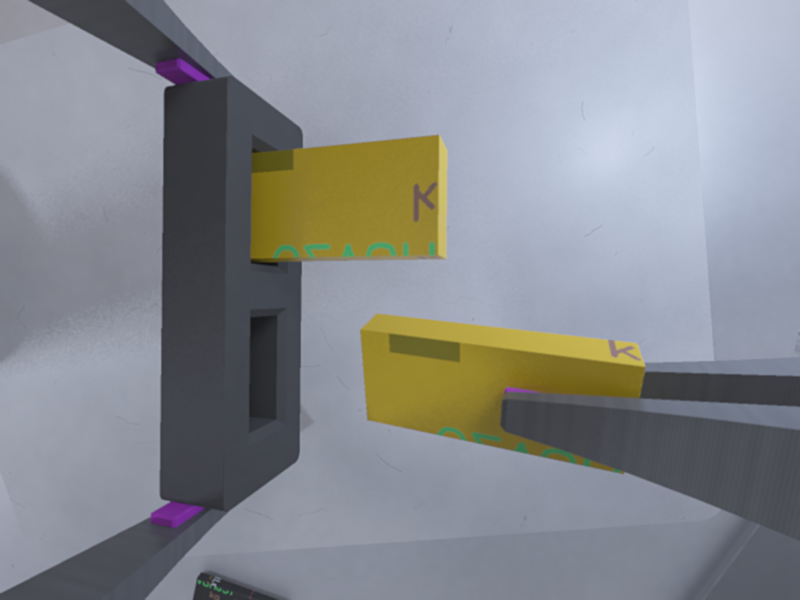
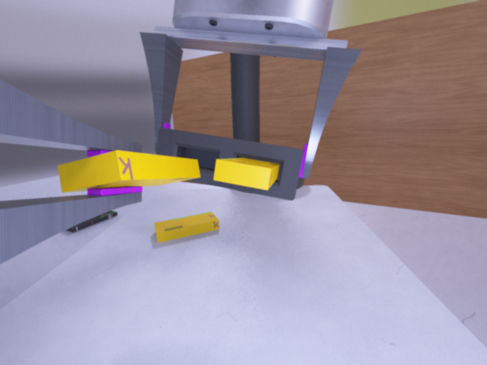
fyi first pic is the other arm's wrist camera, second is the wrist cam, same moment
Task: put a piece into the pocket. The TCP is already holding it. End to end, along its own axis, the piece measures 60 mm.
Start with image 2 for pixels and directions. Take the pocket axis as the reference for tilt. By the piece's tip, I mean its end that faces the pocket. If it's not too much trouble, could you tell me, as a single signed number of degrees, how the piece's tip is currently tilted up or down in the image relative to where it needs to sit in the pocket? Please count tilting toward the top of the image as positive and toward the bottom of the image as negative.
-4°
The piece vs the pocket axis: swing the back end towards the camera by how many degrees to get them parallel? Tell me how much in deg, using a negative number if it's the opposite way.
4
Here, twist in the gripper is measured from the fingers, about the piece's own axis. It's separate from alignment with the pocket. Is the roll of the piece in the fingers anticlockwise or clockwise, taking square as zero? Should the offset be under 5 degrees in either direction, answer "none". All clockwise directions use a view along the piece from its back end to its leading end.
Anticlockwise
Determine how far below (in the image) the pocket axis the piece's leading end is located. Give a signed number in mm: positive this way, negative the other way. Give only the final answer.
7.9
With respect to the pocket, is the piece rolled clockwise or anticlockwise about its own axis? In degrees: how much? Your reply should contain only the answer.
Anticlockwise, 21 degrees
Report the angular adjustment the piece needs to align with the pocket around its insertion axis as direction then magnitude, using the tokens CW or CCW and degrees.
CW 21
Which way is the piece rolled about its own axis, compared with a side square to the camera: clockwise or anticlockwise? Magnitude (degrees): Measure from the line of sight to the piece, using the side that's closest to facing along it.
Anticlockwise, 11 degrees
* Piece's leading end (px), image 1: x=371, y=366
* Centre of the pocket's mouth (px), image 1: x=269, y=371
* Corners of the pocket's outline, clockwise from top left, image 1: x=255, y=317, x=283, y=315, x=282, y=420, x=253, y=435
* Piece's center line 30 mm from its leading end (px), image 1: x=486, y=385
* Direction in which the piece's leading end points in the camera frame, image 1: [-0.94, -0.09, 0.33]
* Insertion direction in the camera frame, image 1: [-0.96, -0.01, 0.28]
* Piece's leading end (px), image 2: x=178, y=172
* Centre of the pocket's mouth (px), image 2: x=195, y=158
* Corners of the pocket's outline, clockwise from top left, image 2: x=176, y=145, x=216, y=152, x=214, y=171, x=174, y=164
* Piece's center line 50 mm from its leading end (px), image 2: x=111, y=172
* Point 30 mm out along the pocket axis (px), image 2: x=174, y=159
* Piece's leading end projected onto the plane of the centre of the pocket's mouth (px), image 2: x=195, y=170
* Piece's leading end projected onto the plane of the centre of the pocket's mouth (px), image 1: x=285, y=361
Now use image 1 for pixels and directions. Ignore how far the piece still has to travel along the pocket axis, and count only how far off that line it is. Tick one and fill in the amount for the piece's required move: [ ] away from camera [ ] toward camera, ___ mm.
Toward camera, 7.3 mm
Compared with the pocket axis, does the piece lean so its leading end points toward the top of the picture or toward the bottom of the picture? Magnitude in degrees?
Up, 5 degrees
